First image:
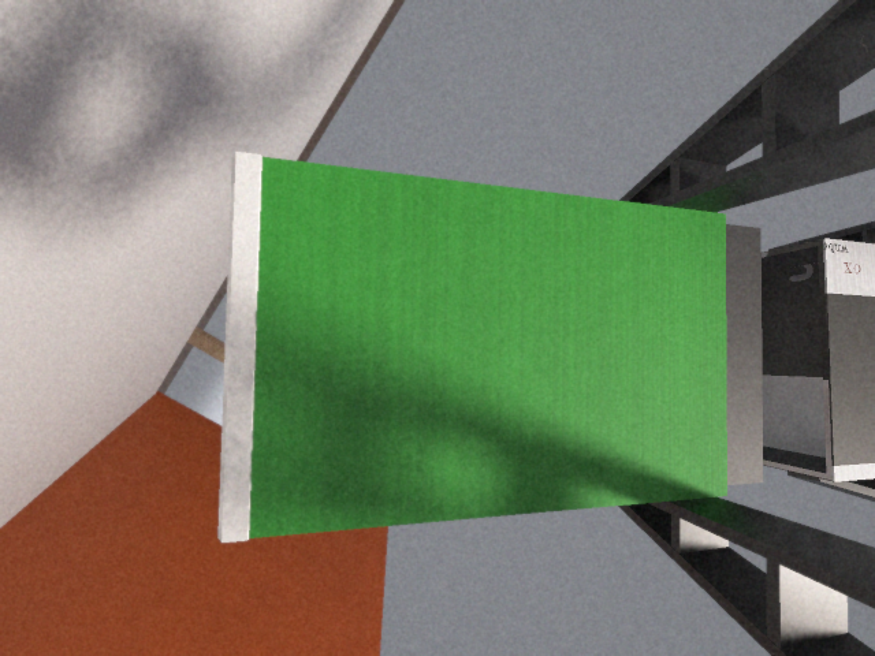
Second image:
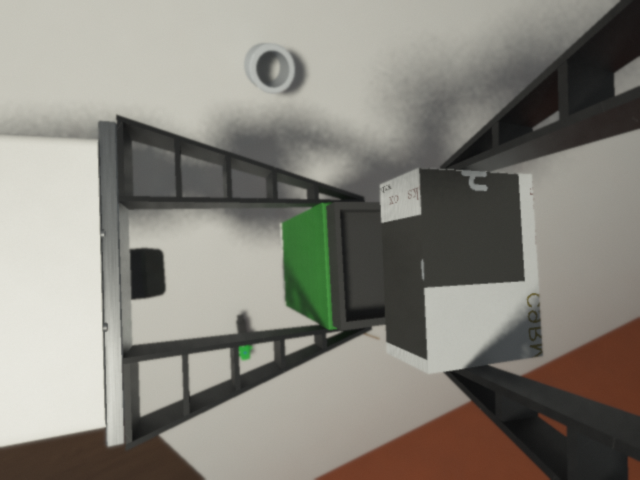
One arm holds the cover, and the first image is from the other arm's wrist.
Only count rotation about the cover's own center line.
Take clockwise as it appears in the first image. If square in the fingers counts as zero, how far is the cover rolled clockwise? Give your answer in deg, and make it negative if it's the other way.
+3
